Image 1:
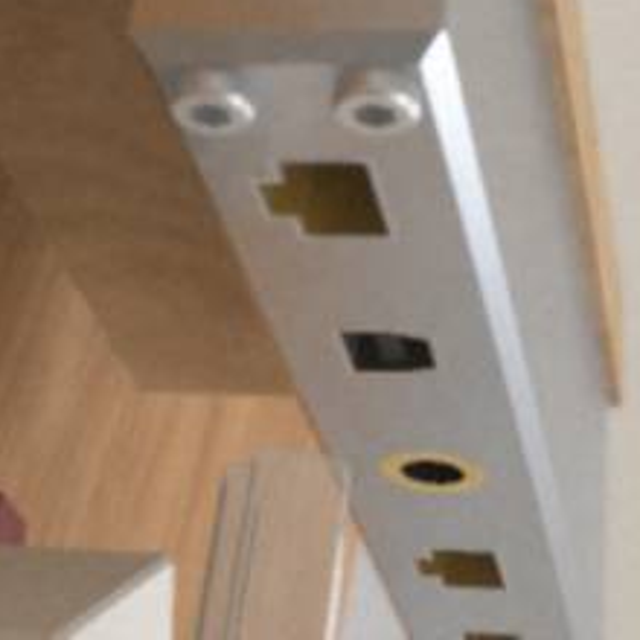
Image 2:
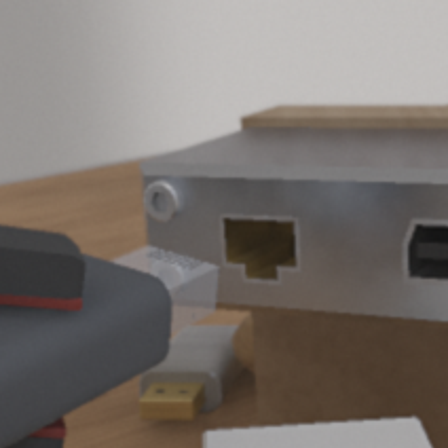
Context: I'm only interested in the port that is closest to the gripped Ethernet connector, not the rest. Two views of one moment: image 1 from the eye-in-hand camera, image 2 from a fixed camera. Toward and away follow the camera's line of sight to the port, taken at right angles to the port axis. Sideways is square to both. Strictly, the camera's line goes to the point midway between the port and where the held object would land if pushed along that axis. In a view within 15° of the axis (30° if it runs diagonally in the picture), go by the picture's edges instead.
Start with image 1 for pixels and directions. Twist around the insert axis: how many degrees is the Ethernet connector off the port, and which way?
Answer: 10°, clockwise
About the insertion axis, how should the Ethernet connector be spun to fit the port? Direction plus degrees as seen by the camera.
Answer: CCW 10°
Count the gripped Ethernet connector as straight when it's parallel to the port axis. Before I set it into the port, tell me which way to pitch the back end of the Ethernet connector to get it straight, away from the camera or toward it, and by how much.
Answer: Away from the camera by 3°
